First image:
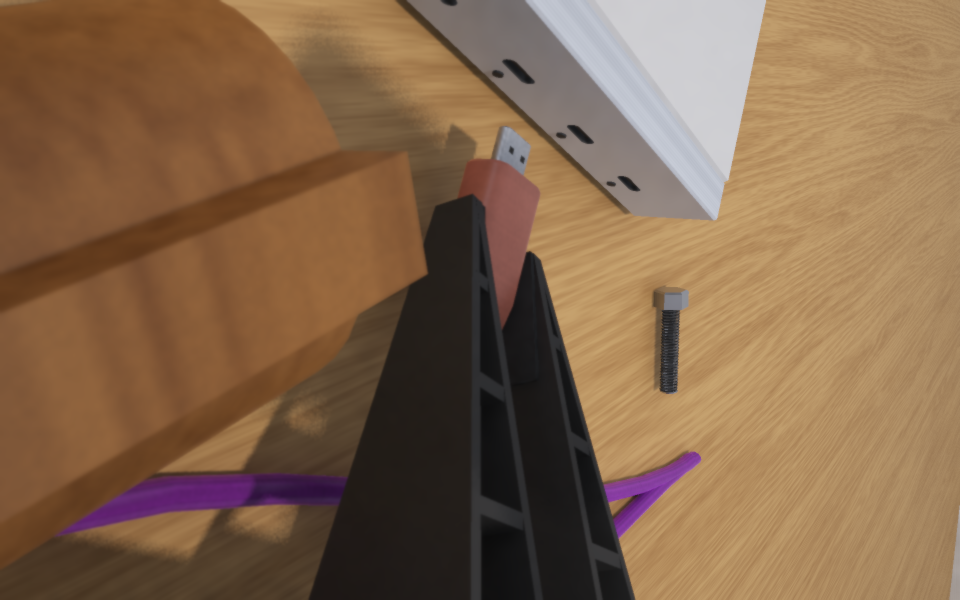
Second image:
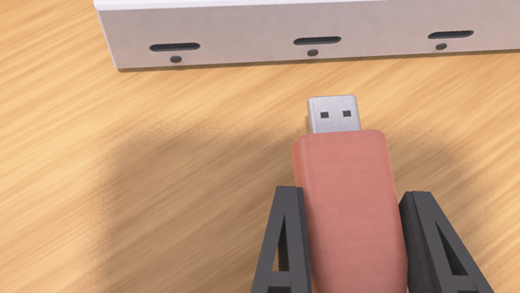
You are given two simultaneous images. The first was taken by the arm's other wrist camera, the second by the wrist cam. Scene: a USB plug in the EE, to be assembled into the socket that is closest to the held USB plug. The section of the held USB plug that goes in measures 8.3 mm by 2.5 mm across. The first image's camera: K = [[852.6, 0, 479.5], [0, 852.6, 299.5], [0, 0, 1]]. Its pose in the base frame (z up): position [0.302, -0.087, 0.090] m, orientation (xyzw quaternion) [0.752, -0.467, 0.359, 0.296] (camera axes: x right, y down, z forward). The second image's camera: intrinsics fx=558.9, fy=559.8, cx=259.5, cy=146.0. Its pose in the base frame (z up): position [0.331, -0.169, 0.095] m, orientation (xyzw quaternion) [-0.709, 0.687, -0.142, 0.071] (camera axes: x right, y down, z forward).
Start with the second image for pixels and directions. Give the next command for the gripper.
Shift the USB plug 1 mm left and 2 mm away from the camera. Then push it straight in.

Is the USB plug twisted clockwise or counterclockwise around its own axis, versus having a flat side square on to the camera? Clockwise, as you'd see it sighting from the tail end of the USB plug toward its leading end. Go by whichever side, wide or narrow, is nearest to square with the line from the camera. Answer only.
clockwise
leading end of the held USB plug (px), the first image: x=515, y=136
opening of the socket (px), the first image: x=518, y=72
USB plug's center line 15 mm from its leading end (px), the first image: x=493, y=221
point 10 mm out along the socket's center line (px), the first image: x=504, y=126
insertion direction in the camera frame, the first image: [0.25, -0.95, 0.17]
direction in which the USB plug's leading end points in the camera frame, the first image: [0.25, -0.95, 0.17]
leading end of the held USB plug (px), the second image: x=331, y=97
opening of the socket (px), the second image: x=317, y=40
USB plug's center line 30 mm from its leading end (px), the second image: x=359, y=287
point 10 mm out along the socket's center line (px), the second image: x=325, y=94
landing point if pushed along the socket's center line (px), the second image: x=321, y=33
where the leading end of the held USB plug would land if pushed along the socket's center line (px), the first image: x=532, y=71
